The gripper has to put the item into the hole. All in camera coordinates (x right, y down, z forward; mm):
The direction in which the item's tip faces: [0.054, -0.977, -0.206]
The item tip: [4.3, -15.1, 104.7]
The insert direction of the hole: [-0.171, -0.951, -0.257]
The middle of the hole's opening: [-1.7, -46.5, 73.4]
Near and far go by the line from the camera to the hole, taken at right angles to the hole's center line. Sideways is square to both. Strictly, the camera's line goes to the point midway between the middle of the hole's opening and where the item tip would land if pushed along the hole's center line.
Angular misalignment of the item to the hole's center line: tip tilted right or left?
Right
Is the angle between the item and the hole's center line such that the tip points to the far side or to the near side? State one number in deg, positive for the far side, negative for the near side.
4
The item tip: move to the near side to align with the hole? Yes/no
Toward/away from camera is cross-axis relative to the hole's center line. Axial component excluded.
Yes
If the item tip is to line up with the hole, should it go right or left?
Right
